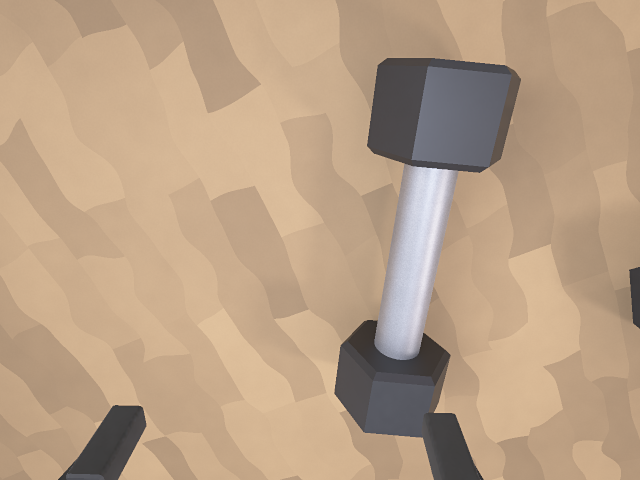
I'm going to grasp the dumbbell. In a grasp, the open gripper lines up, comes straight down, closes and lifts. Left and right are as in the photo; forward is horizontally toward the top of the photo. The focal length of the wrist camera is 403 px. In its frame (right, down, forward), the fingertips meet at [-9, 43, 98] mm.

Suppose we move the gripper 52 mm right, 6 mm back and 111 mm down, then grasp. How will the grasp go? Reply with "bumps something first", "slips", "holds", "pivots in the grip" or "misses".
holds

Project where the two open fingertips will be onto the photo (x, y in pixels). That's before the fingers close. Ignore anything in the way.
[343, 256] and [476, 258]

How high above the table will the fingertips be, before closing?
21 mm
